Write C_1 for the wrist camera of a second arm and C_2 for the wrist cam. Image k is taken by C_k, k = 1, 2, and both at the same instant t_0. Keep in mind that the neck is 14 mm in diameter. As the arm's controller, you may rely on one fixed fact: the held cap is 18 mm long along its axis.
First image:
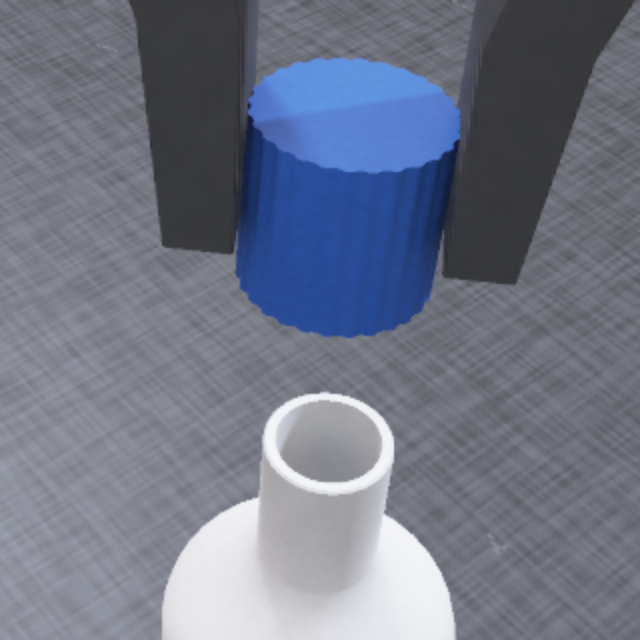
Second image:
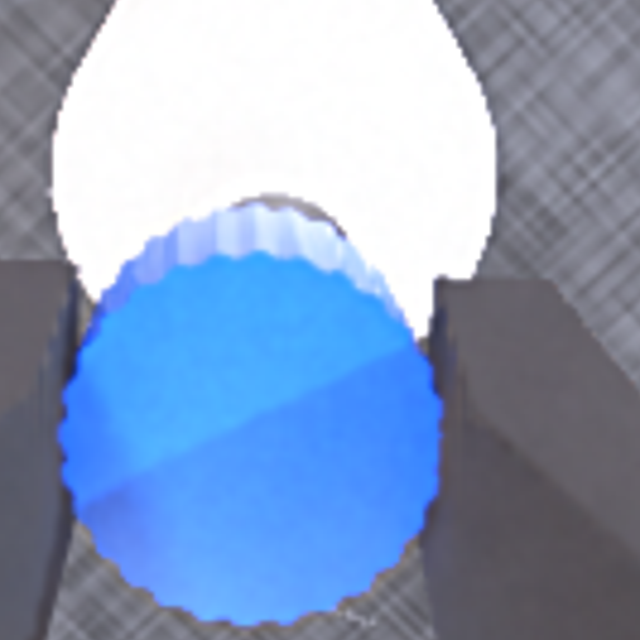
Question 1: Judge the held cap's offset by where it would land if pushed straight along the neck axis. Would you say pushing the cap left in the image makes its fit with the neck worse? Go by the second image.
Yes
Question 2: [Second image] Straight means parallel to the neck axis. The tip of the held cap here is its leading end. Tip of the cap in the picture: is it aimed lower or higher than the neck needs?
lower
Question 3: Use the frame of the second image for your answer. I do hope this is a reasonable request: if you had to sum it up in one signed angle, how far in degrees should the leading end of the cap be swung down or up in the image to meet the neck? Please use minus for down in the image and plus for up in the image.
+5°
